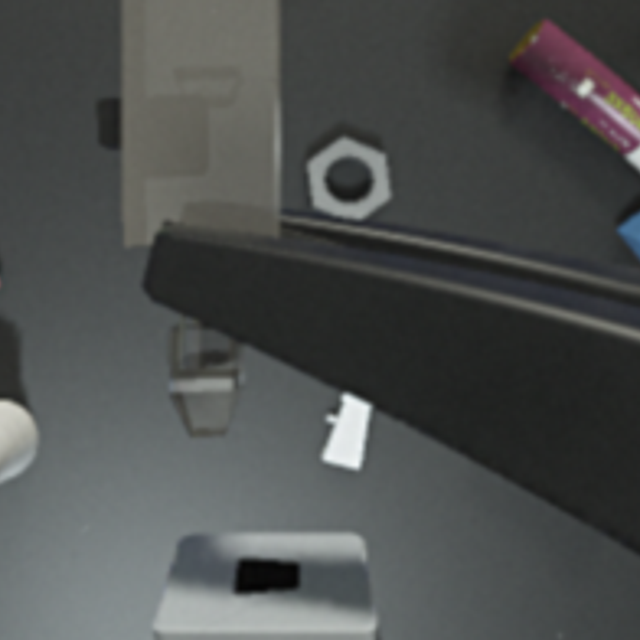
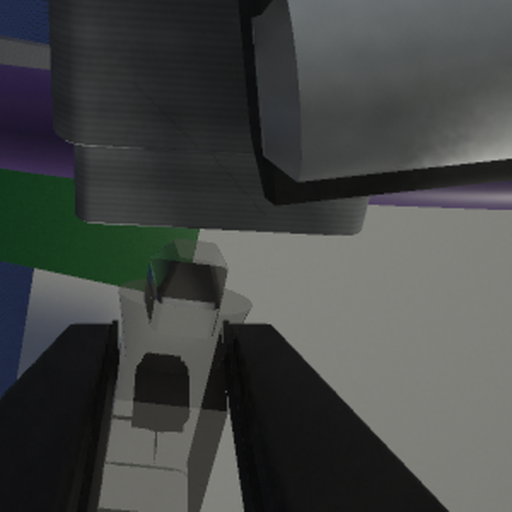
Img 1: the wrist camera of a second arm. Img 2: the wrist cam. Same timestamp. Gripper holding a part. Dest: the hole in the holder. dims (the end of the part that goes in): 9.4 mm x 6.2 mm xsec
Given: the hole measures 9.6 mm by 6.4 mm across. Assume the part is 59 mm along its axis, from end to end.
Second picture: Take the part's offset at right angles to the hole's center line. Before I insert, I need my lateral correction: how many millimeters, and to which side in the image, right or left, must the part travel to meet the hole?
0.9 mm, right
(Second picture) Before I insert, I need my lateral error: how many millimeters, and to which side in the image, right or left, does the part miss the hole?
0.9 mm, left
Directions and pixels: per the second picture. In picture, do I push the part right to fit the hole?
Yes
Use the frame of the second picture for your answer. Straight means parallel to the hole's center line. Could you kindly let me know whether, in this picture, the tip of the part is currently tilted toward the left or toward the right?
The tip is tilted toward the right.
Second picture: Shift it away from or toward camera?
Toward
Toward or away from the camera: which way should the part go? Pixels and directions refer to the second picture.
Toward the camera
